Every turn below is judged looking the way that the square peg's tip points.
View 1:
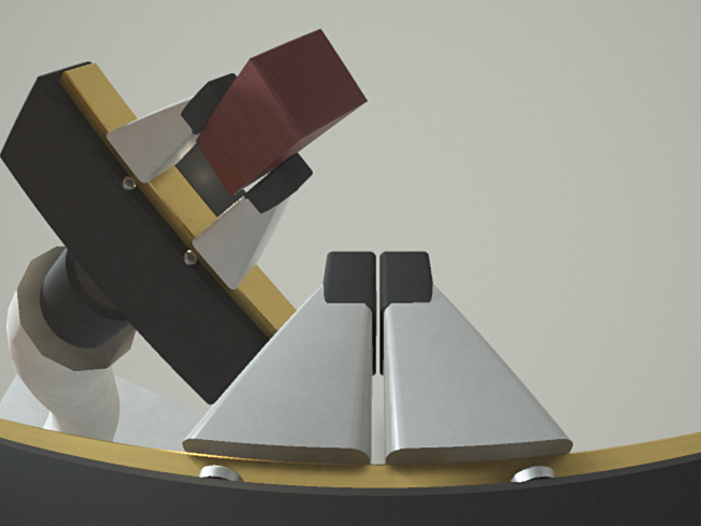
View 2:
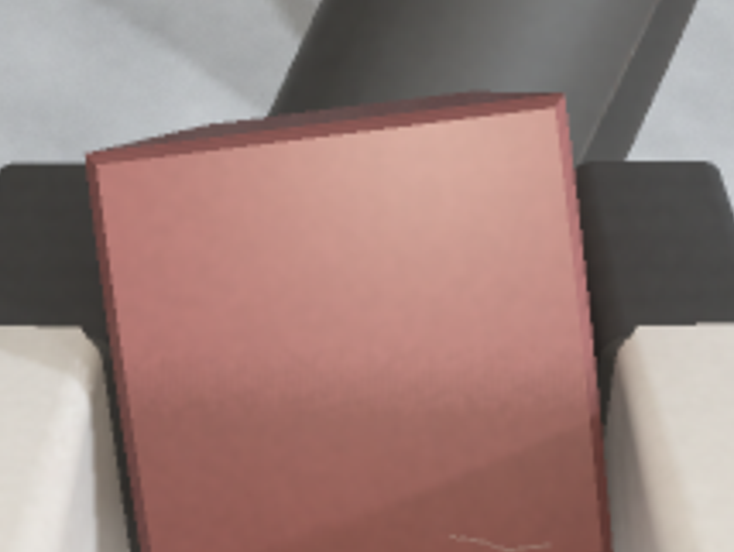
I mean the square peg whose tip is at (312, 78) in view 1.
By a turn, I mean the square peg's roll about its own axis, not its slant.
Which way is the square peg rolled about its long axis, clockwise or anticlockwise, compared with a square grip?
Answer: anticlockwise

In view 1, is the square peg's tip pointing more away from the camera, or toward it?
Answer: toward

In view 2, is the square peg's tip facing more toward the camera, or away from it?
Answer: away
